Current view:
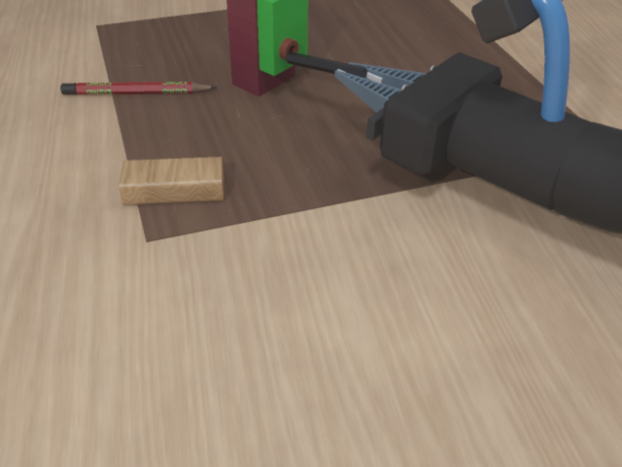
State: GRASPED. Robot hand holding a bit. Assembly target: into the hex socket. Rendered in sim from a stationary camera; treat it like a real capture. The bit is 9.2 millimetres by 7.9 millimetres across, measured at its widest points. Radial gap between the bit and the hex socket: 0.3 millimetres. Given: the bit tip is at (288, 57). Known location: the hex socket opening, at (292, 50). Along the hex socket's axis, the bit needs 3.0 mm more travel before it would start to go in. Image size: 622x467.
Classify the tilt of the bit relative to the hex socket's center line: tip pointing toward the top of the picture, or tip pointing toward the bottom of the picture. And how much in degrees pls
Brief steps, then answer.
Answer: Tip at (288, 57)
50 mm back along its center line: (344, 69)
If it were straight, that would be at (340, 79)
The difference has a component of 10.7 px toward the top of the picture
At about 1.42 px/mm, that's 10.7 / 1.42 = 7.5 mm
Its rear end leans asin(7.5 / 50) = 9° that way, so its tip points toward the bottom of the picture
=> 9° down
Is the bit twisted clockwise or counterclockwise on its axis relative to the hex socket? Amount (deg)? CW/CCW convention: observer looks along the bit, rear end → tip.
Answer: Can't tell exactly from this view: somewhere between 10° clockwise and 23° counterclockwise. A closer look or another angle would help.
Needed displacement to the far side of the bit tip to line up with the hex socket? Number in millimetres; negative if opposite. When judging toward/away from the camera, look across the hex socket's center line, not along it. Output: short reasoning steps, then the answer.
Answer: Tip at (288, 57), hex socket at (292, 50)
Gap along the axis ≈ 3.0 mm
Pushed straight in, it lands at (285, 56)
Its miss has a component of 3.9 px to the near side
Scale that way ≈ 0.78 px/mm
Offset = 3.9 / 0.78 = 5.0 mm
=> +5.0
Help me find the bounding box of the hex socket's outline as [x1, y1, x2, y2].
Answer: [288, 45, 295, 56]
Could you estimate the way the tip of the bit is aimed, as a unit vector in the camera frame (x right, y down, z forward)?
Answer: [-0.81, -0.29, 0.50]
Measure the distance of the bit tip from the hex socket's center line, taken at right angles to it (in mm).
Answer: 7.4
